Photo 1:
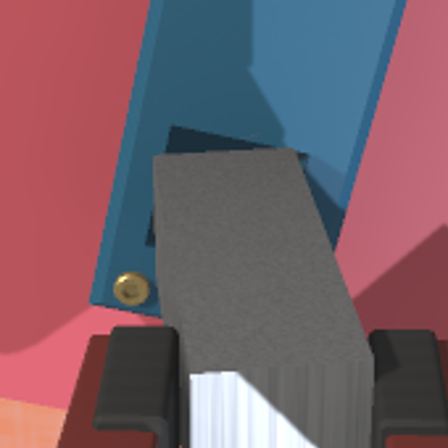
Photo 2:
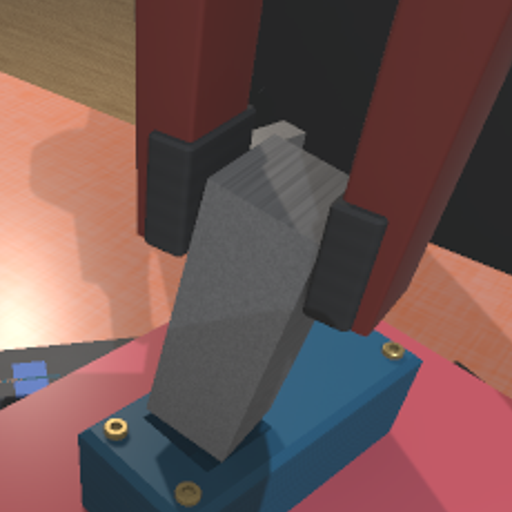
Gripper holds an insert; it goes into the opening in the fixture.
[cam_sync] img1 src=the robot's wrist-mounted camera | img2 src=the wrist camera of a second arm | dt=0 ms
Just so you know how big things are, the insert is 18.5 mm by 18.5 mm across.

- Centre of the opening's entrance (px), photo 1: x=225, y=200
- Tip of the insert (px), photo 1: x=223, y=213
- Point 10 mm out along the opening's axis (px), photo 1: x=223, y=237
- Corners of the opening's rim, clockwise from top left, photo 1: x=170, y=124, x=310, y=154, x=278, y=273, x=144, y=246
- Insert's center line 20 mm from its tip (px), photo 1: x=243, y=291
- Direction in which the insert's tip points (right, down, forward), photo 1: [-0.15, -0.42, 0.89]
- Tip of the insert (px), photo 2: x=209, y=408
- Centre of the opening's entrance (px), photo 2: x=207, y=422
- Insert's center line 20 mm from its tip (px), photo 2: x=237, y=337
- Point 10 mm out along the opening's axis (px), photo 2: x=213, y=386
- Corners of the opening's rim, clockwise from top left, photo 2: x=142, y=417, x=208, y=378, x=272, y=427, x=207, y=472
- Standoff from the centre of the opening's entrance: 3.8 mm
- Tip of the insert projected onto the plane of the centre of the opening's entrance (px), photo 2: x=207, y=421
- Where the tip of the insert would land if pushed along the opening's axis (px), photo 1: x=224, y=200
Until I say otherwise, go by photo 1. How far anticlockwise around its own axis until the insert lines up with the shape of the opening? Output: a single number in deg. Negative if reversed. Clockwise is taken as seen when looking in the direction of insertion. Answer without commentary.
-12
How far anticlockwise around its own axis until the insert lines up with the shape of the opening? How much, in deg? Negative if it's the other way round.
-12
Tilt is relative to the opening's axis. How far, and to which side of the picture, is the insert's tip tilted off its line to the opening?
9° to the left
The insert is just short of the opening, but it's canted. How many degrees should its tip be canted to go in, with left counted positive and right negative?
-9°
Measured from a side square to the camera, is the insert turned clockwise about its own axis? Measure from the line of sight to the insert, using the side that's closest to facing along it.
Yes
